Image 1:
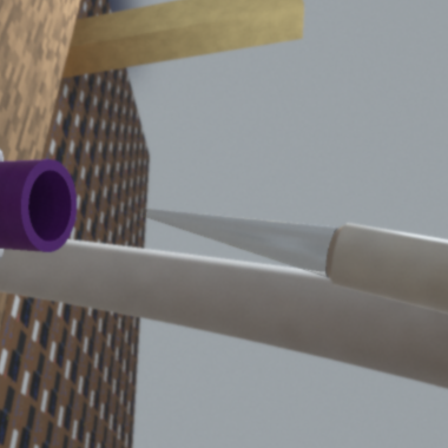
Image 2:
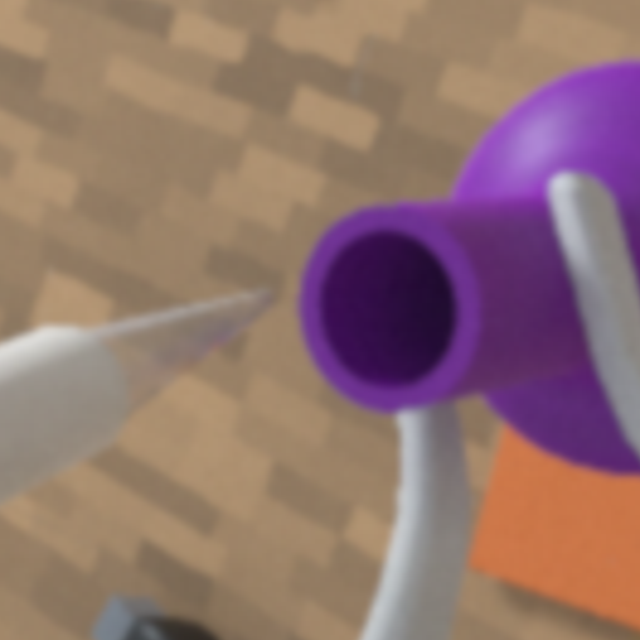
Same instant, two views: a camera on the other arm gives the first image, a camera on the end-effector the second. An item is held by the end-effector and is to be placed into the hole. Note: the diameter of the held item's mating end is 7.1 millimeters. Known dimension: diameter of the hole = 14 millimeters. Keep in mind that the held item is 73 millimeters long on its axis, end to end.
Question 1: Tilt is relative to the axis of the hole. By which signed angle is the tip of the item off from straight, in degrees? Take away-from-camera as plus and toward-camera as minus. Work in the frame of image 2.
+11°
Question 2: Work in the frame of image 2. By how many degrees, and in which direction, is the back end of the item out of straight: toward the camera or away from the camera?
11°, toward the camera
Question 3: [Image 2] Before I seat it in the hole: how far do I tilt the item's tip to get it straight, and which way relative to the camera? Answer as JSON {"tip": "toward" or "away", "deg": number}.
{"tip": "toward", "deg": 11}
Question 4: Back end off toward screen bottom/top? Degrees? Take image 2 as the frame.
Toward screen bottom, 7°
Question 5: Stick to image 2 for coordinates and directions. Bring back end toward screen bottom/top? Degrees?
Toward screen top, 7°
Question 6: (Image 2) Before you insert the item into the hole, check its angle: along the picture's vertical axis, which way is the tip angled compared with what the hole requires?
Up
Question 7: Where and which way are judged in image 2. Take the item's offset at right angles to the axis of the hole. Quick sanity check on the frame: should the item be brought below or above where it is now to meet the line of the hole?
Below
